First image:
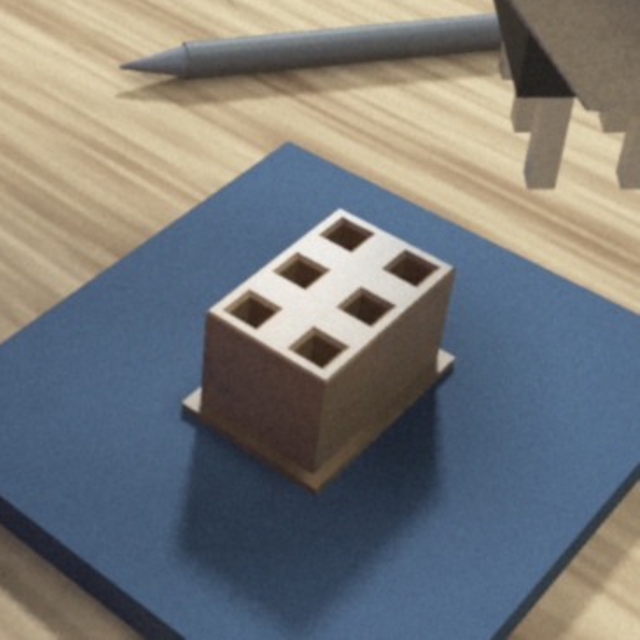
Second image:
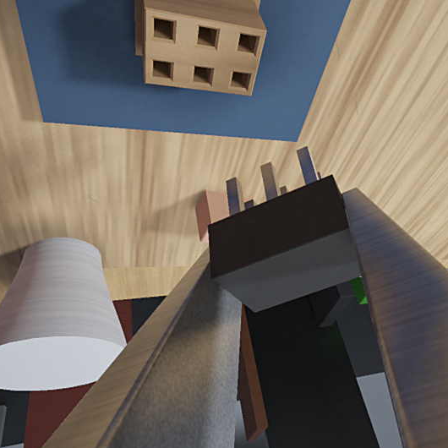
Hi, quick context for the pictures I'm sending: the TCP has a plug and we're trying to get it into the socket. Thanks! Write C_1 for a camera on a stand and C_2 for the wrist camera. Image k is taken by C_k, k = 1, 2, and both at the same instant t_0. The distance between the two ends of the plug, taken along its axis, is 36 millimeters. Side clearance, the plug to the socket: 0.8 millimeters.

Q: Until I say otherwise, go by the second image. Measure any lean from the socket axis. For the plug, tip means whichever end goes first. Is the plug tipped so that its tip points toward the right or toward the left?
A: Its tip points toward the right.
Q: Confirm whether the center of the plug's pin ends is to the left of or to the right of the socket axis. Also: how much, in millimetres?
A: 11 mm right
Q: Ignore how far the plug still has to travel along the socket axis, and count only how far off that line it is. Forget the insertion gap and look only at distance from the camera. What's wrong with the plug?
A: Too far from the camera.
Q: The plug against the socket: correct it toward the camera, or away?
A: toward the camera
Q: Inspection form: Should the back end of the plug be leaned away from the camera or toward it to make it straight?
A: The back end should be leaned 2° away from the camera.
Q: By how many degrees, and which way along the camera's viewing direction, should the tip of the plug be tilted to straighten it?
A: 2° toward the camera
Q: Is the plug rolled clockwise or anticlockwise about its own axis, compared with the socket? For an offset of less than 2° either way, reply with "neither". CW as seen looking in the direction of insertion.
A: anticlockwise
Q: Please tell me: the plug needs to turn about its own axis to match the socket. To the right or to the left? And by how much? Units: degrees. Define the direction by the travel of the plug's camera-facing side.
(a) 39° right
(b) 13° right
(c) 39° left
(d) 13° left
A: a
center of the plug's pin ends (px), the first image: (569, 124)
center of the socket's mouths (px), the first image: (333, 288)
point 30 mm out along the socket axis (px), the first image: (355, 126)
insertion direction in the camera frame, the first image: [0.01, 0.77, 0.63]
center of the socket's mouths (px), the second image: (204, 57)
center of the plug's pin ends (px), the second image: (275, 179)
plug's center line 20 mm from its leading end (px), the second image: (285, 228)
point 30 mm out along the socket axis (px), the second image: (219, 120)
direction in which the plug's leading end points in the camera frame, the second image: [-0.17, -0.80, 0.57]
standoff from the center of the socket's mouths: 29 mm
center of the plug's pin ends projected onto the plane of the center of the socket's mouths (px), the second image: (257, 122)
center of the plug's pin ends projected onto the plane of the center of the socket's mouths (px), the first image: (529, 282)
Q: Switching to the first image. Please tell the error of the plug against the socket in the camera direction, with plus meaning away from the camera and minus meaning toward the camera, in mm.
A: +10 mm
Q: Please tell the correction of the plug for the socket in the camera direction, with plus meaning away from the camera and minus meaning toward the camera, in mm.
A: -10 mm
